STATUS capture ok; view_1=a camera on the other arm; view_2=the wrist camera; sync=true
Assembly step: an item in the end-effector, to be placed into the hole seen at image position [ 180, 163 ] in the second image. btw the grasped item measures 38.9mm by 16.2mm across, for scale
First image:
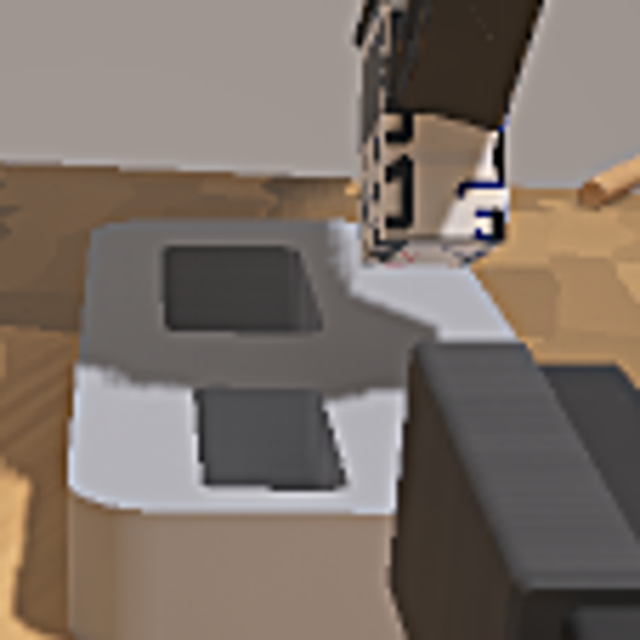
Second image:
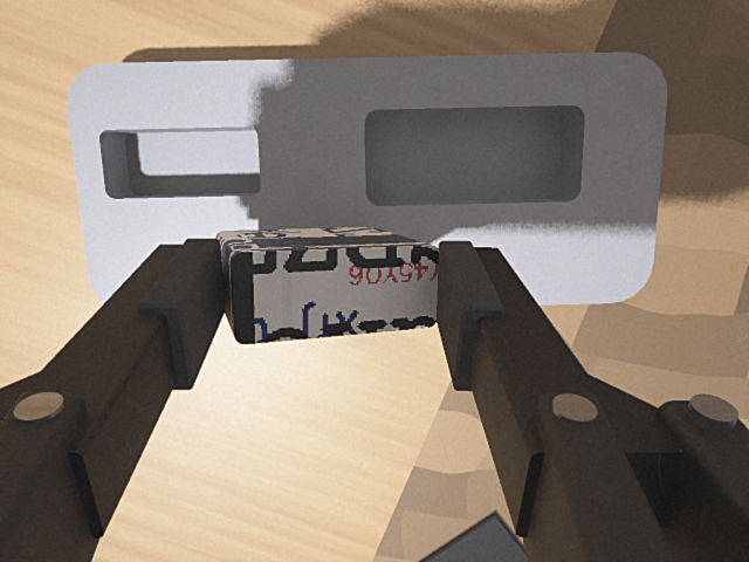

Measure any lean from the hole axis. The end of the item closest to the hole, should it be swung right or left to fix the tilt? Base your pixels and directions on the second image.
It should be swung right.

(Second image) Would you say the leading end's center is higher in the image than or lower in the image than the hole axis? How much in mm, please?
lower, 23 mm

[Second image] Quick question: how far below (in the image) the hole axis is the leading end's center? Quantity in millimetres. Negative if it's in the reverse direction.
+23

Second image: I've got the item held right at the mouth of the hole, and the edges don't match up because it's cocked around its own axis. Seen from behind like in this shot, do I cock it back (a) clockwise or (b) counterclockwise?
b

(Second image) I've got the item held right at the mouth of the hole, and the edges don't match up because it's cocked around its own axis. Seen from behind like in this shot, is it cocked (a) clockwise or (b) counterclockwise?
a
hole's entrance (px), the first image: [265, 434]
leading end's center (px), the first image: [428, 254]
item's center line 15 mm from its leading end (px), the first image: [429, 143]
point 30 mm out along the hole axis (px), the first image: [273, 195]
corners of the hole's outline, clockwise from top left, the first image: [192, 386], [320, 387], [351, 490], [201, 489]
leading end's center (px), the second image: [301, 263]
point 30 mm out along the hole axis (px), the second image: [133, 163]
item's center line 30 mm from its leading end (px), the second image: [337, 289]
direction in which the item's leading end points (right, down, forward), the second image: [-0.33, -0.19, 0.92]
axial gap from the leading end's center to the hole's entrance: 16 mm
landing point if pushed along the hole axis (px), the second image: [307, 252]
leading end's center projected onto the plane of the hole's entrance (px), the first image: [421, 364]
